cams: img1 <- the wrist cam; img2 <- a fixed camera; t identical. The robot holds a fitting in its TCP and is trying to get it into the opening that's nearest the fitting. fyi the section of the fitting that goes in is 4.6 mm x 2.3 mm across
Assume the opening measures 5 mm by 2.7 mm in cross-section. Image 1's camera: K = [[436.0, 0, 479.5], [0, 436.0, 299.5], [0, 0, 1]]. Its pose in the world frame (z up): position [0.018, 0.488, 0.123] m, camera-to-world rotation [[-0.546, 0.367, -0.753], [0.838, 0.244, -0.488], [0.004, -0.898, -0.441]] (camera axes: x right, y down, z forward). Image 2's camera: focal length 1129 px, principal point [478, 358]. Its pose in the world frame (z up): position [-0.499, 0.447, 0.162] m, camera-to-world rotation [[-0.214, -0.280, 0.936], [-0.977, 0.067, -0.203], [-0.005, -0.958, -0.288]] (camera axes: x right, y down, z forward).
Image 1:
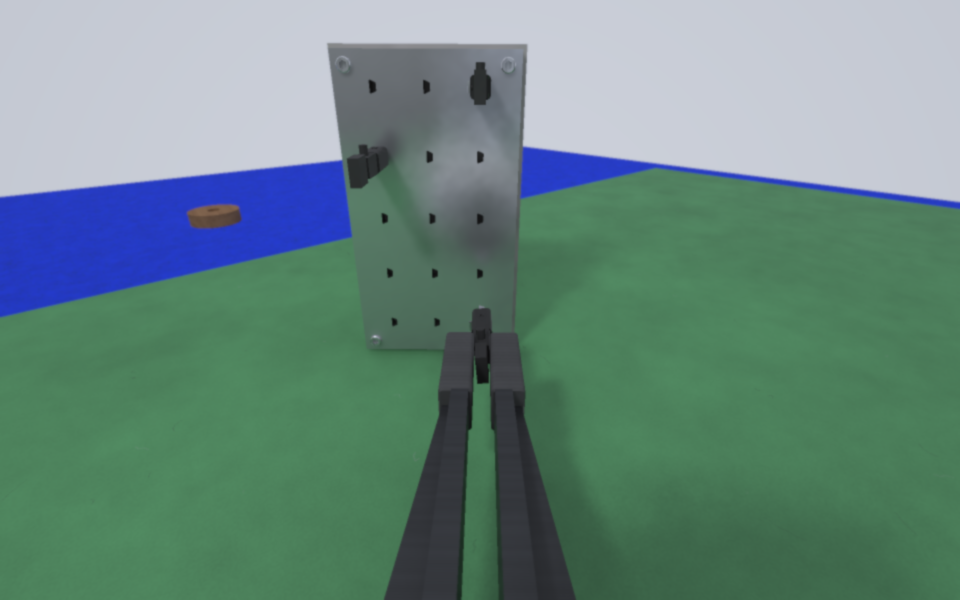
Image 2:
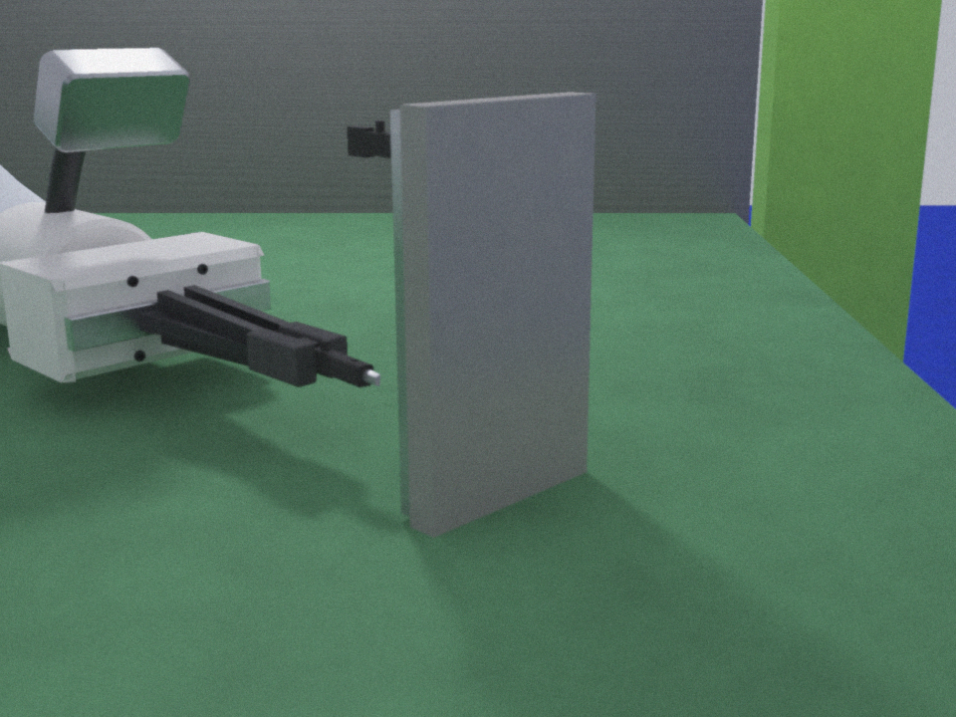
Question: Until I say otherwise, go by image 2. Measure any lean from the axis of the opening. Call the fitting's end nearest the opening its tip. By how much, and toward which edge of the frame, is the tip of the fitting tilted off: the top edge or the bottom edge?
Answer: 2° toward the bottom edge
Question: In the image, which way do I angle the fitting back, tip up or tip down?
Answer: Tip up
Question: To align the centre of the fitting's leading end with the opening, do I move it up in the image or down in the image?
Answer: Up
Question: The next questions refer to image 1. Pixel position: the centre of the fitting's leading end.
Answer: [482, 310]
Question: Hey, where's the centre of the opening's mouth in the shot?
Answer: [479, 273]
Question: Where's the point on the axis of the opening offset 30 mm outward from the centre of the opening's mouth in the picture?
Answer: [479, 302]
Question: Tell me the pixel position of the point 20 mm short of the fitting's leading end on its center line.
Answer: [482, 332]
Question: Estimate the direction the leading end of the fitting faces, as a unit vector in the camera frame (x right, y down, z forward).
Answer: [0.01, -0.40, 0.92]
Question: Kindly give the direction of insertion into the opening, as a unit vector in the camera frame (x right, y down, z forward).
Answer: [0.01, -0.44, 0.90]
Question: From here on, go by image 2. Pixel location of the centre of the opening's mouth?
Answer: [433, 384]
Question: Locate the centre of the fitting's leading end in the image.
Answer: [377, 380]
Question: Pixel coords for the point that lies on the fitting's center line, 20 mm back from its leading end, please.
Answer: [342, 367]
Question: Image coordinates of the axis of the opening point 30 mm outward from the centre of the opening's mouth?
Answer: [376, 366]
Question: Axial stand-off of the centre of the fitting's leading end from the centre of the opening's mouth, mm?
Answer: 28.0 mm
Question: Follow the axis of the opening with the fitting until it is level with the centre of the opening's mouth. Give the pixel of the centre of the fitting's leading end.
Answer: [431, 398]
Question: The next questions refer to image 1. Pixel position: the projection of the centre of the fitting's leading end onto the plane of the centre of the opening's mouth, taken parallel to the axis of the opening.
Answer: [482, 282]
